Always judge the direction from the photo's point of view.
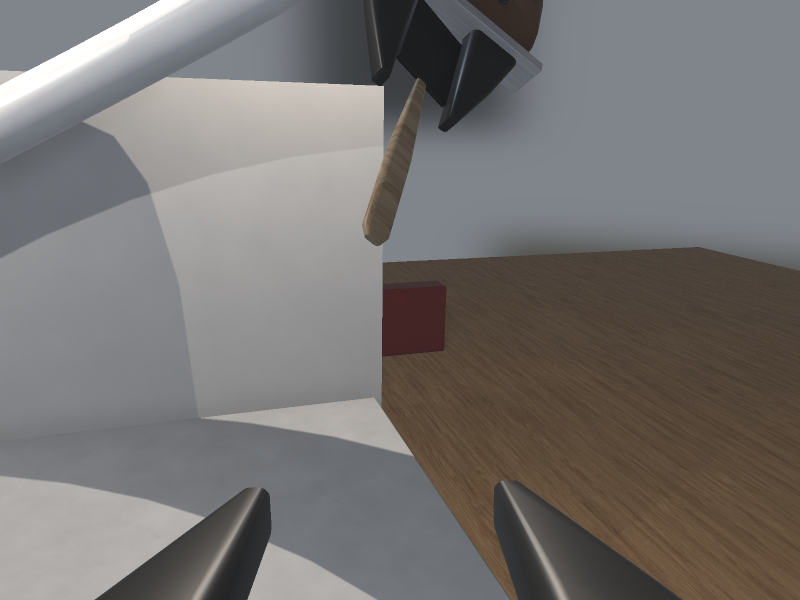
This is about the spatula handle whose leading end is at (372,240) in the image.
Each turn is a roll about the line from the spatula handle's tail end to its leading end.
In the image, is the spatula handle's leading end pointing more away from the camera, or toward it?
Toward
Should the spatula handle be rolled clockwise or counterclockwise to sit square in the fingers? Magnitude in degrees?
12.9 degrees counterclockwise
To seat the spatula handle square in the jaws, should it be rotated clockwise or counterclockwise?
Counterclockwise
